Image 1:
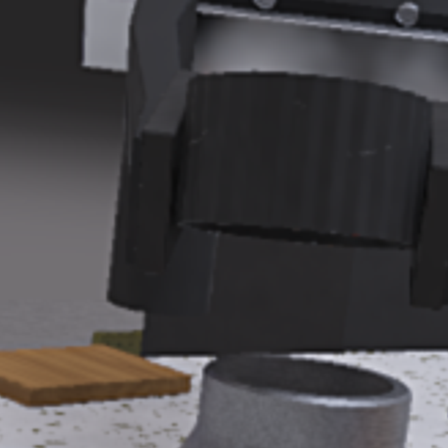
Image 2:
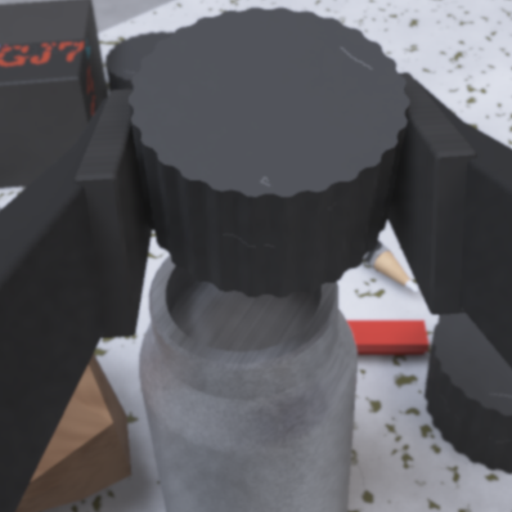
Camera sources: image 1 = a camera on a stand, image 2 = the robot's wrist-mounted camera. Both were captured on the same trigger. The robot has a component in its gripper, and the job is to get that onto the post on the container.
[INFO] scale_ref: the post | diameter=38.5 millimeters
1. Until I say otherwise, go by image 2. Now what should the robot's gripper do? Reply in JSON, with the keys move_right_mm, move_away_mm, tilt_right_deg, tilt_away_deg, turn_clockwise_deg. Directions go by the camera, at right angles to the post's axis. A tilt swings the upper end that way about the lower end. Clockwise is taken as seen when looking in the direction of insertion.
{"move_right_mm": -5.4, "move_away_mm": 0.3, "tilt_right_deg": -2, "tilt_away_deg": 9, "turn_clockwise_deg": 0}
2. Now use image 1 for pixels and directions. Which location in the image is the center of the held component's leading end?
[295, 236]
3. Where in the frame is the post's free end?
[308, 375]
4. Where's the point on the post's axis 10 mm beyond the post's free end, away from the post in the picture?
[314, 321]
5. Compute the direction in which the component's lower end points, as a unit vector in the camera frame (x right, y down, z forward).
[-0.10, 0.99, 0.01]
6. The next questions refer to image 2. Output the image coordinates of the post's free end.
[243, 288]
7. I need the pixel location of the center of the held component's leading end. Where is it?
[266, 193]
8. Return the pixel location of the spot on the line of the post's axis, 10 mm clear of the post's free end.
[241, 252]
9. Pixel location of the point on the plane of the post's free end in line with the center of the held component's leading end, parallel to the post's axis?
[270, 287]
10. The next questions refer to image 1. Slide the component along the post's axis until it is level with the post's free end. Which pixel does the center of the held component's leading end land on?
[279, 371]
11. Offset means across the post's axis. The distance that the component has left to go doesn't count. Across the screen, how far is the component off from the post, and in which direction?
5.3 mm to the left
